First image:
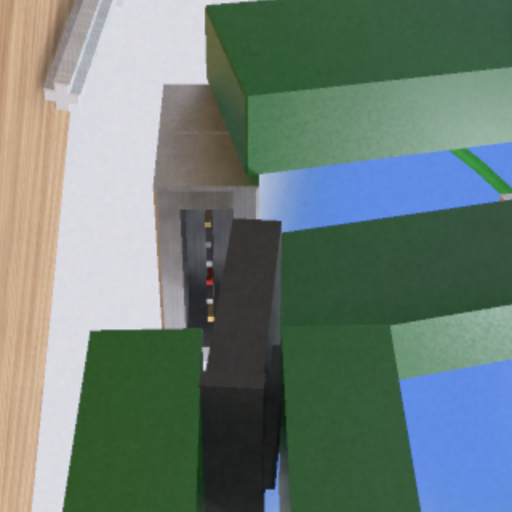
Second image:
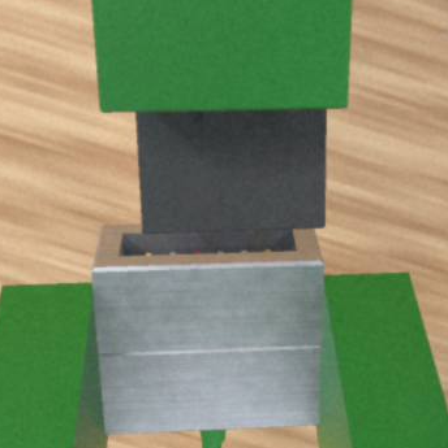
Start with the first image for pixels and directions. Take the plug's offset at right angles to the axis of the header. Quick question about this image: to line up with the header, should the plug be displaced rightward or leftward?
It should be displaced leftward.

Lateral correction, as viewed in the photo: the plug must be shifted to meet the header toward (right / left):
Left

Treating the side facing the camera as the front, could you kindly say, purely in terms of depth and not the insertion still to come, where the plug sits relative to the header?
In front of it

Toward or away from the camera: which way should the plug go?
Away from the camera

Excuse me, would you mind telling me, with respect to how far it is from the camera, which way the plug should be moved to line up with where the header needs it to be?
Farther from the camera

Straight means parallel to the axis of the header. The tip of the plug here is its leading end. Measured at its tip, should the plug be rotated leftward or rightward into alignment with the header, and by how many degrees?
Leftward, 6.1°
